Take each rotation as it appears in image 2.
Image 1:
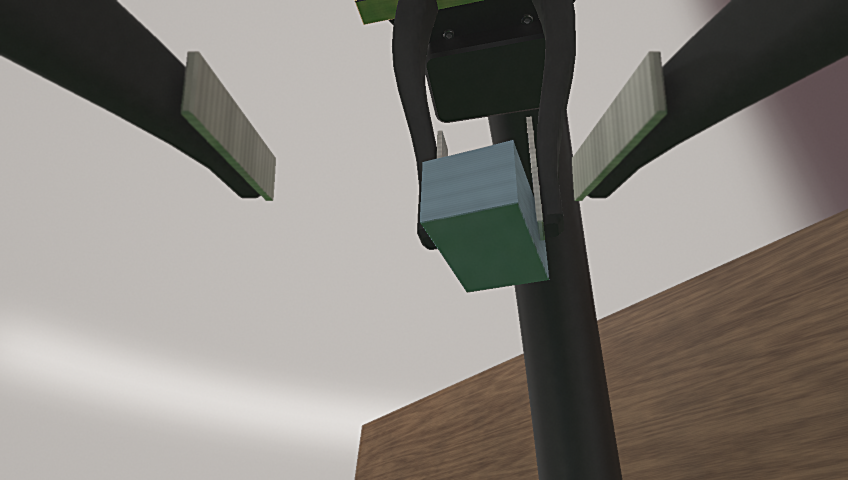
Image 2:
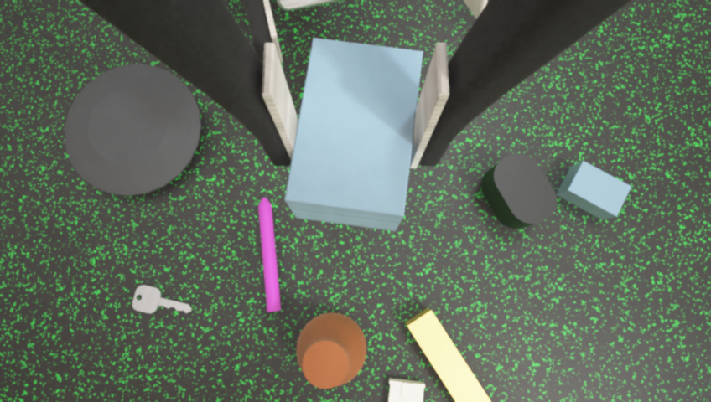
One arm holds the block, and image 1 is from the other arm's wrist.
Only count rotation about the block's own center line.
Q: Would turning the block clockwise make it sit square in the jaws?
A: No

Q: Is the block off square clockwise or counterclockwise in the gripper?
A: Clockwise
